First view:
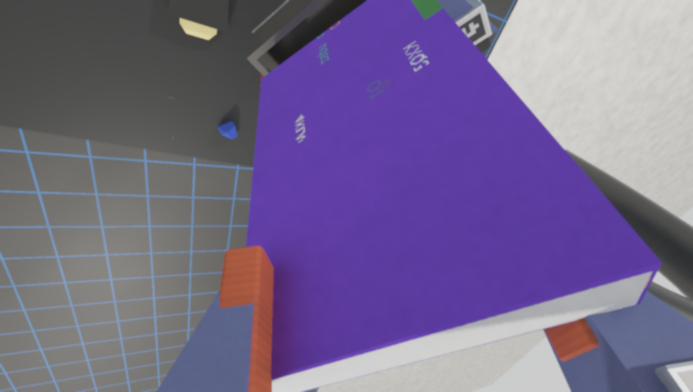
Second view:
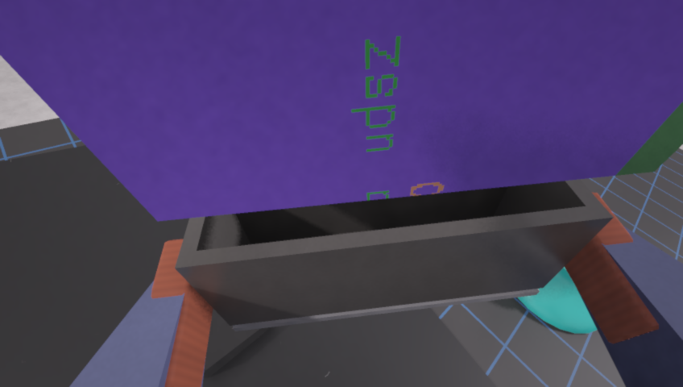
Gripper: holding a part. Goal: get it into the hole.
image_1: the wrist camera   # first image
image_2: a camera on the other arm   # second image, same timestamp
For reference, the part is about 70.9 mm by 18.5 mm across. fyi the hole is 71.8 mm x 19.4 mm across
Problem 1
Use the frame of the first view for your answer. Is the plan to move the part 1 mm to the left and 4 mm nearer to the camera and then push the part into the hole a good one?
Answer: Not yet. Tilt the part's tail end 2 degrees nearer to the camera, pivoting on its leading end. Then make that move, and push it straight in.

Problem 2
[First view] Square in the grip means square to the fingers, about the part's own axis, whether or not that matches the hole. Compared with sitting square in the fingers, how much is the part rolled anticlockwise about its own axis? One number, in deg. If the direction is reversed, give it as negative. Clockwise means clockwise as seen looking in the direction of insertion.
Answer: +29
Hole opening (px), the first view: (332,27)
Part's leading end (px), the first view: (340,47)
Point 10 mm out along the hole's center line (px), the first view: (334,36)
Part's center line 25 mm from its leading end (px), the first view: (348,79)
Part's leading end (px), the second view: (392,154)
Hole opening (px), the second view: (383,189)
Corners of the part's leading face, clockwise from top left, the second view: (190,139), (578,99), (652,173), (159,222)
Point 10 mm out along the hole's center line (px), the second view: (386,151)
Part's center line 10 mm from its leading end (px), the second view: (396,100)
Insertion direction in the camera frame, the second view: [0.06, 0.67, 0.74]
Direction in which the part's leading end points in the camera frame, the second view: [0.07, 0.64, 0.77]
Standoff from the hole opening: 13 mm
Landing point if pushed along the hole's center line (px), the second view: (387,205)
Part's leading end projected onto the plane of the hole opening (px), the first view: (337,35)
